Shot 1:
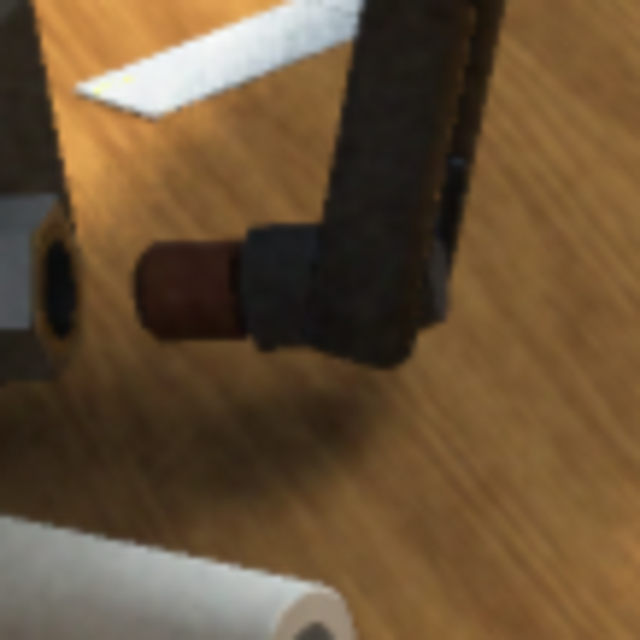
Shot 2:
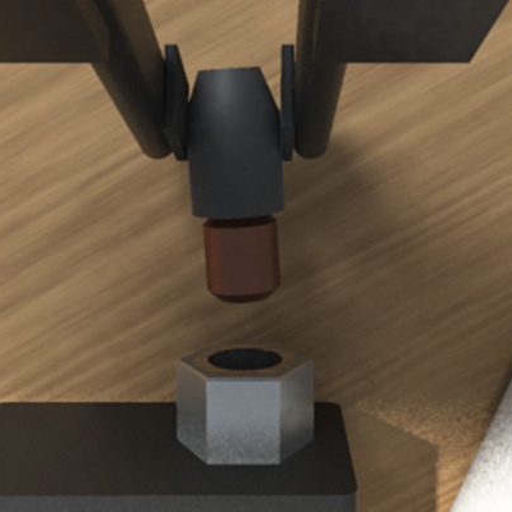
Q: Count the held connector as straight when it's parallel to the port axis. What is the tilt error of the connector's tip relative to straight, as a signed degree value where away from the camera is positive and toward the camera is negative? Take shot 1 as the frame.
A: -3°
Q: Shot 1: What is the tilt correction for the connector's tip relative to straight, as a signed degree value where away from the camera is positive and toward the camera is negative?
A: +3°
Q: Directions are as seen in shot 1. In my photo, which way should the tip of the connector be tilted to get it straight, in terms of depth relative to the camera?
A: Away from the camera
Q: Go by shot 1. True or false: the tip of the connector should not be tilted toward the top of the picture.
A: False
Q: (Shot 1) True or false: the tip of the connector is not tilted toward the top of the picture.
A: True
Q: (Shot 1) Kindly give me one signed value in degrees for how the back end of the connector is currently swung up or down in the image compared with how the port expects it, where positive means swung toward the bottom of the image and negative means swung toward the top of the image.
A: -2°
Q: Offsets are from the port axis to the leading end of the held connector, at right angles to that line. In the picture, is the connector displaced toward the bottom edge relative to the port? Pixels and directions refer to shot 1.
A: Yes
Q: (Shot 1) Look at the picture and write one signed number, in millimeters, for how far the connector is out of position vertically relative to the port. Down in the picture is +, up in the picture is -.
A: +1 mm
